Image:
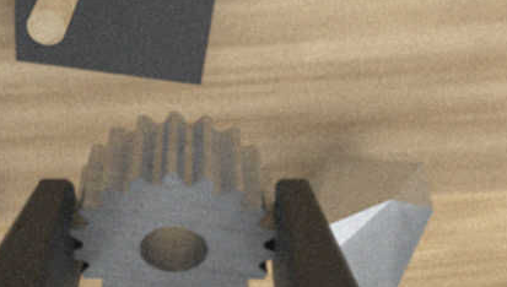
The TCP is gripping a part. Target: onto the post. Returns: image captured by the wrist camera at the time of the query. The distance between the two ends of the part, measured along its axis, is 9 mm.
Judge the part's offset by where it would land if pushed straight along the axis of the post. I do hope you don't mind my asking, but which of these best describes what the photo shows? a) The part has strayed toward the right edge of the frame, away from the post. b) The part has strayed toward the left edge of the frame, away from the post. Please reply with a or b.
a
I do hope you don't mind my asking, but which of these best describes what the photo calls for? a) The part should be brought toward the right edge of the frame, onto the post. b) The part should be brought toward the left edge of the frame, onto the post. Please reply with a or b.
b
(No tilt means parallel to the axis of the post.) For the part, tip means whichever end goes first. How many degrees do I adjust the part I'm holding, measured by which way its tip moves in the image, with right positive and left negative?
2°
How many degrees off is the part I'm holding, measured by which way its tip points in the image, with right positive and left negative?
-2°
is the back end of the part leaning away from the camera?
yes
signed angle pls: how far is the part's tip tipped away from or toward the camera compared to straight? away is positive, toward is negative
-4°
